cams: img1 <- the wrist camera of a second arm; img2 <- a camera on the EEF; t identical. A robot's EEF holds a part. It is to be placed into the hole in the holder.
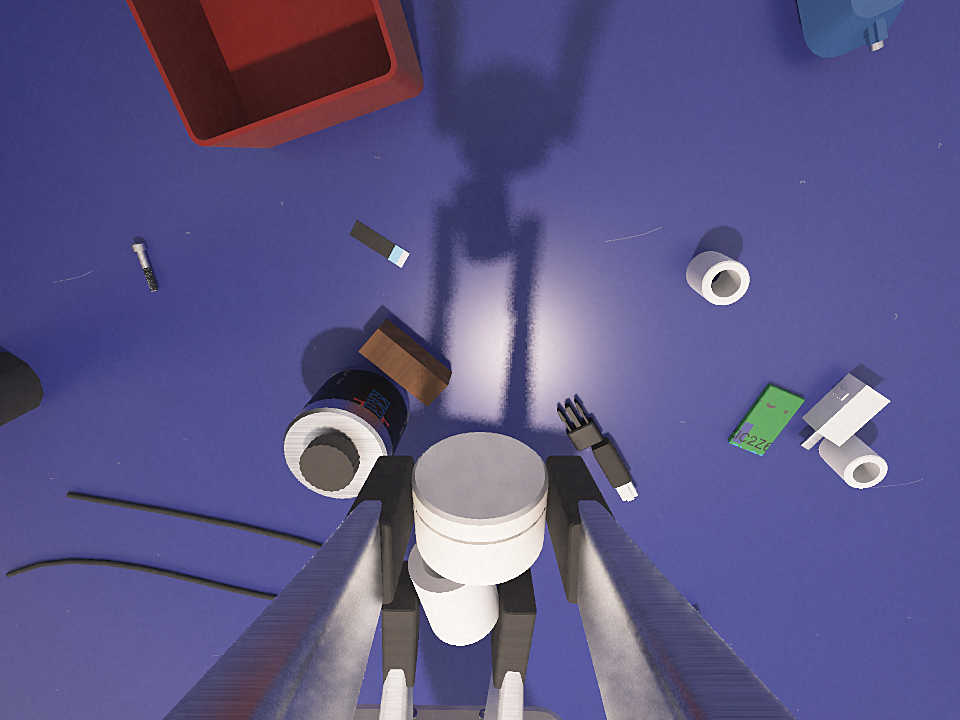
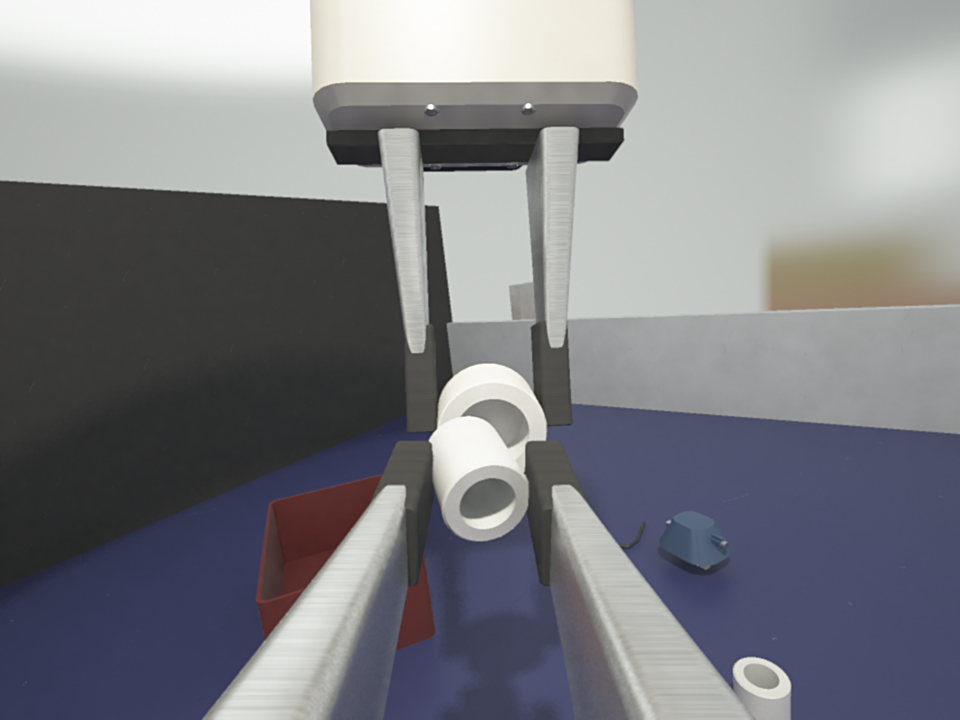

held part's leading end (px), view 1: (446, 555)
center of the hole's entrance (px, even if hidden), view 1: (480, 531)
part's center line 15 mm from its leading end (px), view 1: (456, 584)
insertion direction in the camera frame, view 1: [0.00, -0.89, -0.47]
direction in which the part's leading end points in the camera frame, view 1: [-0.18, -0.84, -0.51]
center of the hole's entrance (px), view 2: (492, 434)
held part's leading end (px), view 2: (463, 452)
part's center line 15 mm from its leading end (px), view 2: (474, 475)
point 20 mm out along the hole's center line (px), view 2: (498, 459)
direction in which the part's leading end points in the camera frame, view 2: [-0.25, -0.30, 0.92]
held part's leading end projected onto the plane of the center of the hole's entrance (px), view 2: (462, 437)
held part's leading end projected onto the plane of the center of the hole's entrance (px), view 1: (445, 529)

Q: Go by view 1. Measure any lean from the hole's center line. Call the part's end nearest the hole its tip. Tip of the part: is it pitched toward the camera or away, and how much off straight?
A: Toward, 3°

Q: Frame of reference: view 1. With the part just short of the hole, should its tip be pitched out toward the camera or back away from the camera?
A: Back away from the camera

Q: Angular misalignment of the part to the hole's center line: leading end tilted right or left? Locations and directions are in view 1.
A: left

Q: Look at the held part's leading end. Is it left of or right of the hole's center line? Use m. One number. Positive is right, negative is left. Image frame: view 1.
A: -0.011

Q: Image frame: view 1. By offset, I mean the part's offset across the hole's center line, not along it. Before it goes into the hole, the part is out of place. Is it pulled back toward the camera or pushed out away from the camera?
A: Pushed out

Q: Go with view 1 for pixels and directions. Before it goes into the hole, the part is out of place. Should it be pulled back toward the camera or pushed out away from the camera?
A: Pulled back

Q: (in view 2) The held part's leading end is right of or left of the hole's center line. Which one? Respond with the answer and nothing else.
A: left
